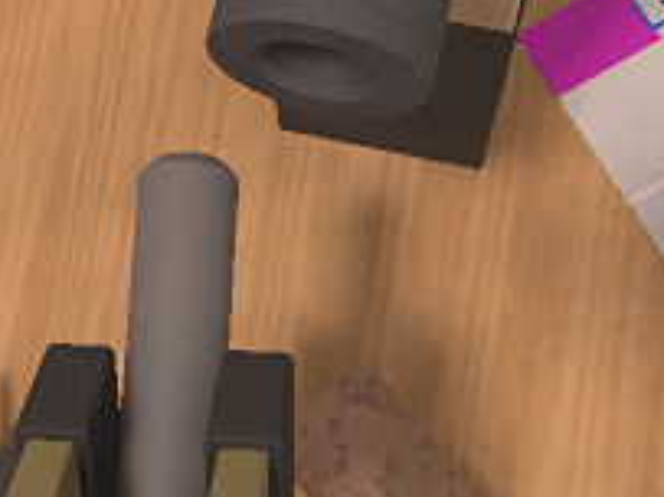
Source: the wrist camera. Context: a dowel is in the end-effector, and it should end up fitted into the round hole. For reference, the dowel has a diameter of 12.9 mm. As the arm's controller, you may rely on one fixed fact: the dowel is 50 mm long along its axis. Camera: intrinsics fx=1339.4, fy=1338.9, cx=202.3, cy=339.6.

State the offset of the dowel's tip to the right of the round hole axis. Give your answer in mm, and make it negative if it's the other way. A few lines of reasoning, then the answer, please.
Tip at [189, 163], round hole at [315, 72]
Gap along the axis ≈ 10.8 mm
Pushed straight in, it lands at [210, 85]
Its miss has a component of 98.2 px left
Scale that way ≈ 8.06 px/mm
Offset = 98.2 / 8.06 = 12.2 mm
Answer: -12.2
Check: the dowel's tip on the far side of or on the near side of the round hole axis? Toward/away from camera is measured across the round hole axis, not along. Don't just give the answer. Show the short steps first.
Tip at [189, 163], round hole at [315, 72]
Gap along the axis ≈ 10.8 mm
Pushed straight in, it lands at [210, 85]
Its miss has a component of 39.3 px to the far side
Scale that way ≈ 2.89 px/mm
Offset = 39.3 / 2.89 = 13.6 mm
Answer: Far side
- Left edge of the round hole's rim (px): [260, 58]
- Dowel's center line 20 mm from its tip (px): [179, 316]
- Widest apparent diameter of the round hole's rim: 114 px
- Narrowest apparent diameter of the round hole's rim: 43 px
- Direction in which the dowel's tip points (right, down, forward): [0.06, -0.98, 0.20]
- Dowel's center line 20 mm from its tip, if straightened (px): [149, 312]
